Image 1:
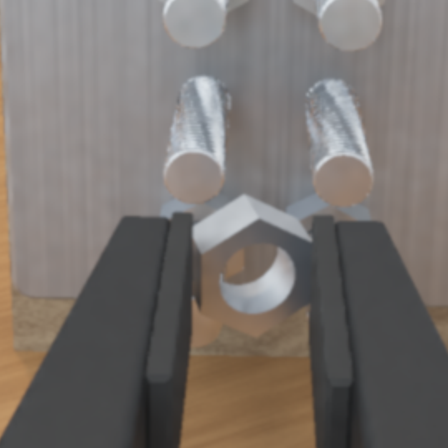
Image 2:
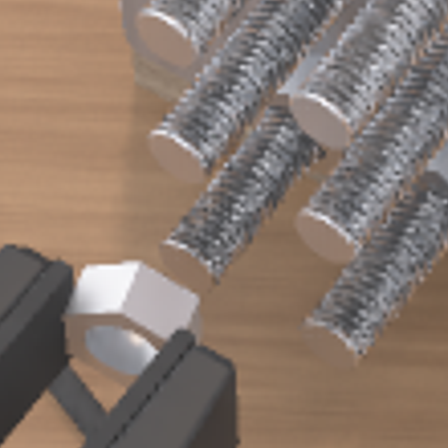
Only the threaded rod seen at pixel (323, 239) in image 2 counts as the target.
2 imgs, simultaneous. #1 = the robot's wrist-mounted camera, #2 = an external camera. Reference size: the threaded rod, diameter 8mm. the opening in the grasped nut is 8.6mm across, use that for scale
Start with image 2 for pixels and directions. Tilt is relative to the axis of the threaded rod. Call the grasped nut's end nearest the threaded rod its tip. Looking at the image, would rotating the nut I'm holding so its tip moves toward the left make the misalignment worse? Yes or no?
Yes
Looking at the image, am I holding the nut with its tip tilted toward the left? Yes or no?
Yes
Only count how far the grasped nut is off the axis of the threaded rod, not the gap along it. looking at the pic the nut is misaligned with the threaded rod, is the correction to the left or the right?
to the right
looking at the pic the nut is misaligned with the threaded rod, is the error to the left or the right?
to the left
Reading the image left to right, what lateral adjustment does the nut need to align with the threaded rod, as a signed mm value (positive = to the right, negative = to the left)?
+10.8 mm
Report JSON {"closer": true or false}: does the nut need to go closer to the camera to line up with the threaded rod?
{"closer": true}
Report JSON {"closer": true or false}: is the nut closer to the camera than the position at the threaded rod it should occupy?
{"closer": false}
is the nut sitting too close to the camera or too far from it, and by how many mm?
too far from the camera, 6.9 mm
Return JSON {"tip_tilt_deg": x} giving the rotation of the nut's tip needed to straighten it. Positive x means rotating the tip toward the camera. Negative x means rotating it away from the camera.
{"tip_tilt_deg": 7}
